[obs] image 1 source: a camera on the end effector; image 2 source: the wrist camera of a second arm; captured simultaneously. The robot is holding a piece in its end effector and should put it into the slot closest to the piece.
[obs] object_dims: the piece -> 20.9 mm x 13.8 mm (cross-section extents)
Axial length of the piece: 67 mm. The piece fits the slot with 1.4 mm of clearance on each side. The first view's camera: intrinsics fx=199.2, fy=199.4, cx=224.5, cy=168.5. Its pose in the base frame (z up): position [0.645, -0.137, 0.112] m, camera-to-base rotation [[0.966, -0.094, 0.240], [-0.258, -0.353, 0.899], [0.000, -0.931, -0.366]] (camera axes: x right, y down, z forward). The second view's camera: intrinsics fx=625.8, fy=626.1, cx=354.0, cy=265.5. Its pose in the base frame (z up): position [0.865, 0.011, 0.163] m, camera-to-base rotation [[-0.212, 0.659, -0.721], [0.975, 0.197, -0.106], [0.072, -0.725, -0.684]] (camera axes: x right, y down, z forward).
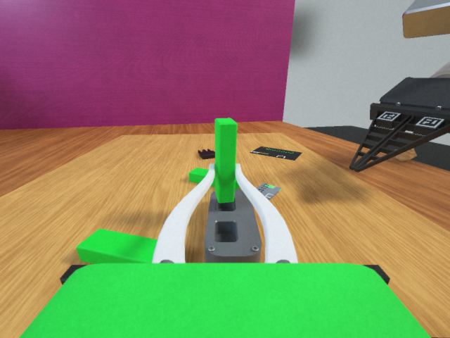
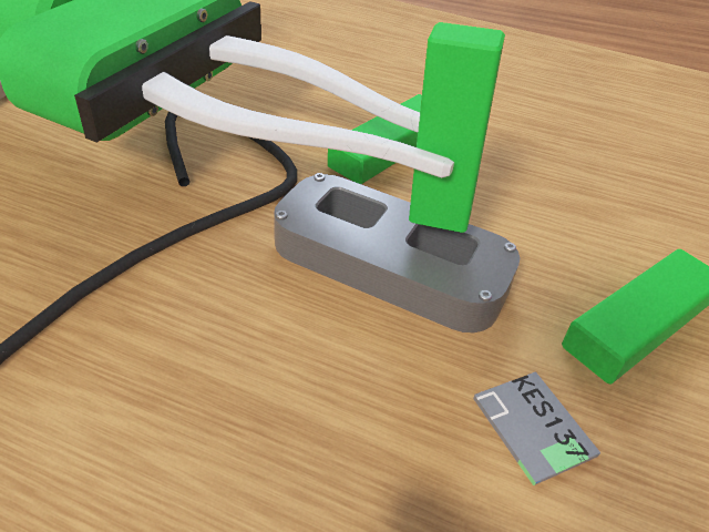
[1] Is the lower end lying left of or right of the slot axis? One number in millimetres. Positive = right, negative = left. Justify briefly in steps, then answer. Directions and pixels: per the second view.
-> Lower end at (439, 217), slot at (443, 241)
Gap along the axis ≈ 8.8 mm
Pushed straight in, it lands at (435, 236)
Its miss has a component of 8.0 px left
Scale that way ≈ 2.74 px/mm
Offset = 8.0 / 2.74 = 2.9 mm
Final answer: -2.9
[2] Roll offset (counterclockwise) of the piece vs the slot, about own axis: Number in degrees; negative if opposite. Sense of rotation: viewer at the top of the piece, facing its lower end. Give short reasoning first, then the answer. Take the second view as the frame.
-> Across its lower end, its midline runs from (413, 212) to (466, 222)
Matched to the slot, that would run from (415, 209) to (464, 225)
So it's rolled about 11° counterclockwise
Final answer: 11
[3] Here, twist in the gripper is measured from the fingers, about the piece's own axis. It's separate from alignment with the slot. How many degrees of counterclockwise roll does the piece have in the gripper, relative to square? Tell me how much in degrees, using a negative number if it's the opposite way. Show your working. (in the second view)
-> Across its lower end, its midline runs from (413, 212) to (466, 222)
Square in the fingers, that would run from (415, 209) to (464, 225)
So it's rolled about 11° counterclockwise
Final answer: 11
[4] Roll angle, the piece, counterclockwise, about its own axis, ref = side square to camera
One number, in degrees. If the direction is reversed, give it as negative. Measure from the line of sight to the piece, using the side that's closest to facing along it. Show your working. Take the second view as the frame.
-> Across its lower end, its midline runs from (413, 212) to (466, 222)
Square to the camera, that would run from (413, 214) to (466, 221)
So it's rolled about 5° clockwise
Final answer: -5
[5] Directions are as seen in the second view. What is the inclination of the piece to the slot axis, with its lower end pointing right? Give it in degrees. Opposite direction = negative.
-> 3
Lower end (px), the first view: (224, 196)
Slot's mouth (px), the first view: (225, 203)
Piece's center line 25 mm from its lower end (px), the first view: (224, 171)
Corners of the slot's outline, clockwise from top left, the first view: (217, 197), (233, 197), (235, 210), (216, 210)
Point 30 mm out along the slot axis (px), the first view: (225, 173)
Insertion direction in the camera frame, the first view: [0.00, 0.93, 0.37]
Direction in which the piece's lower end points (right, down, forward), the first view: [-0.02, 0.91, 0.41]
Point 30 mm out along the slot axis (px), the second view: (458, 173)
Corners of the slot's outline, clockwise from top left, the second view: (422, 218), (480, 239), (465, 266), (404, 242)
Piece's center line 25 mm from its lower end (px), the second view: (448, 158)
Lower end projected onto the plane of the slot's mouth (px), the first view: (224, 205)
